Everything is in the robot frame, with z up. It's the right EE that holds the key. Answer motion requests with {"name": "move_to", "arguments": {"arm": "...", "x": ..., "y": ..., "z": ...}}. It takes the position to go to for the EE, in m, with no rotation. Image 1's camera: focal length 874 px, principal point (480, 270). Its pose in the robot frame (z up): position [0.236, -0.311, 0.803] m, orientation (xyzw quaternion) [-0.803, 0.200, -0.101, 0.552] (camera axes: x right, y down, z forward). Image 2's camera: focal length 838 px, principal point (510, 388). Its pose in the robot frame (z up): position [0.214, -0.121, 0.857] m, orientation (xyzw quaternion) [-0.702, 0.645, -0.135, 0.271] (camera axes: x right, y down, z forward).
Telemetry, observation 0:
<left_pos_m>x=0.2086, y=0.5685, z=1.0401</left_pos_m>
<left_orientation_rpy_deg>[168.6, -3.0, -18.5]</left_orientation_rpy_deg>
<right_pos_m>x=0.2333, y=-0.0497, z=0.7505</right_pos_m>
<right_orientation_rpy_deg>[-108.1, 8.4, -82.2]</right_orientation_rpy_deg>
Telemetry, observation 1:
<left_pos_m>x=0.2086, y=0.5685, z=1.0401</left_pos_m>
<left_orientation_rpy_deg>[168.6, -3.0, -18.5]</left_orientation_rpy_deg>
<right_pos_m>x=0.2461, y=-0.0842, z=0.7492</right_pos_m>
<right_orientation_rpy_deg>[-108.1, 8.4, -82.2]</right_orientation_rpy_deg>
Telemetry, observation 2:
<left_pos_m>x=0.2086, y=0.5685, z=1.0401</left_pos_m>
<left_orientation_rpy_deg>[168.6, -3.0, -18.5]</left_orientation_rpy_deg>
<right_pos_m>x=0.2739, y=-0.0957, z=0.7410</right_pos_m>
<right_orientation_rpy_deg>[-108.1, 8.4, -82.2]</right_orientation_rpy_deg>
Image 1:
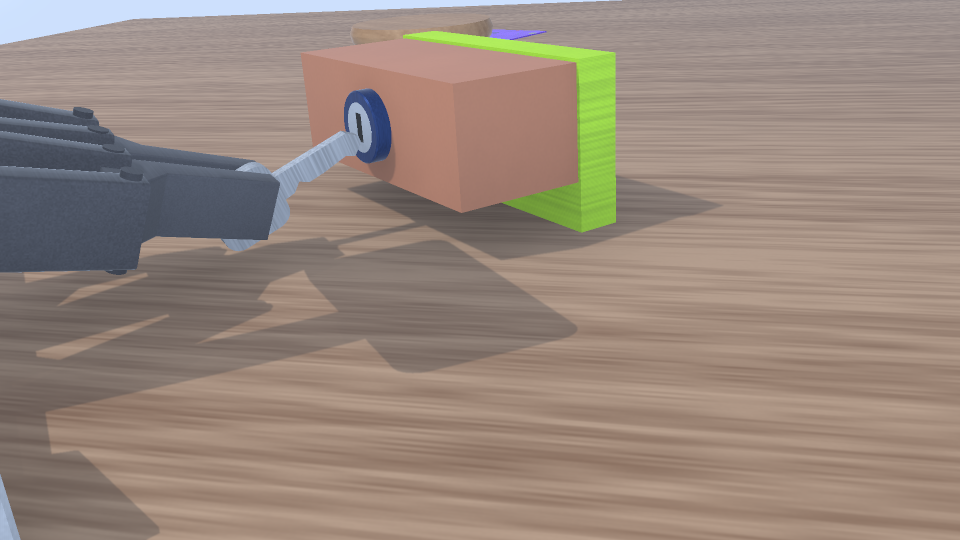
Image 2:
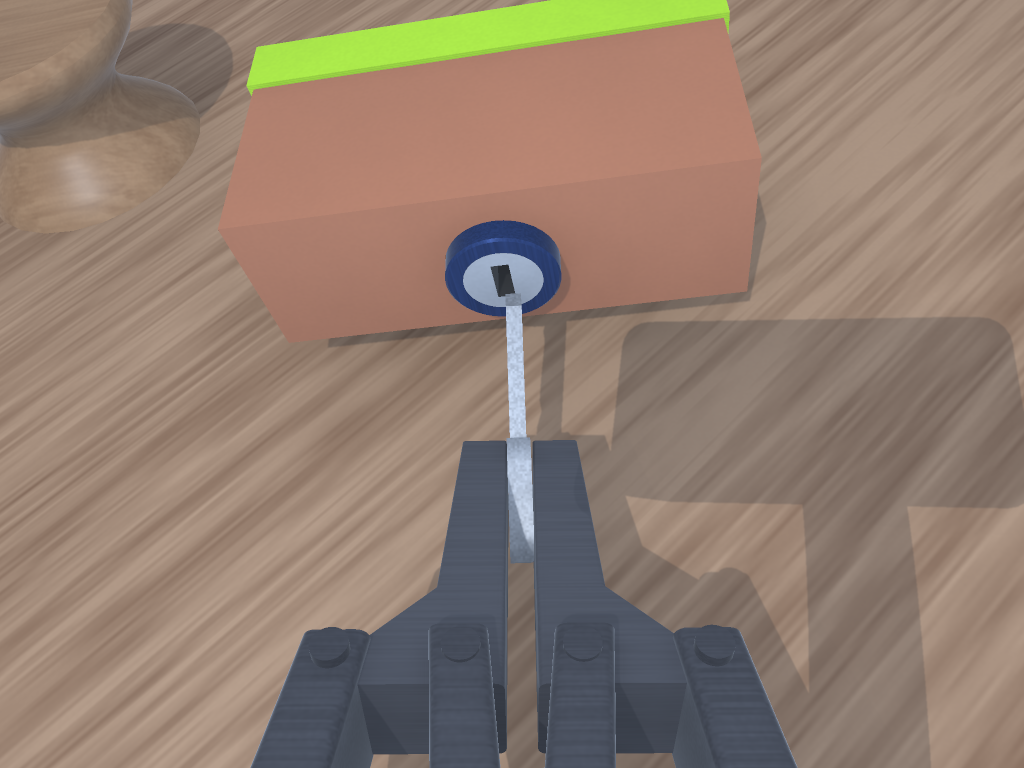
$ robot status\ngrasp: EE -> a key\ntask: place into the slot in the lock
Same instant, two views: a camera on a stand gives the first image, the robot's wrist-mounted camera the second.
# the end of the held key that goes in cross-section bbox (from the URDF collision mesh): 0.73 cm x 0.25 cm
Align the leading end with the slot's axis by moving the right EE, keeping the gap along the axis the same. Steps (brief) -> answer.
Now at x=0.2739, y=-0.0957, z=0.7410
Move by x=-0.0002, y=0.0013, z=0.0022
x: 0.2739 - 0.0002 = 0.2737
y: -0.0957 + 0.0013 = -0.0944
z: 0.7410 + 0.0022 = 0.7432
Final answer: {"name": "move_to", "arguments": {"arm": "right", "x": 0.2737, "y": -0.0944, "z": 0.7432}}

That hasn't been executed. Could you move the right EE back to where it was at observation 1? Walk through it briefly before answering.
Now at x=0.2739, y=-0.0957, z=0.7410
Move by x=-0.0278, y=0.0115, z=0.0082
x: 0.2739 - 0.0278 = 0.2461
y: -0.0957 + 0.0115 = -0.0842
z: 0.7410 + 0.0082 = 0.7492
Final answer: {"name": "move_to", "arguments": {"arm": "right", "x": 0.2461, "y": -0.0842, "z": 0.7492}}

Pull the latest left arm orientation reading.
[168.6, -3.0, -18.5]
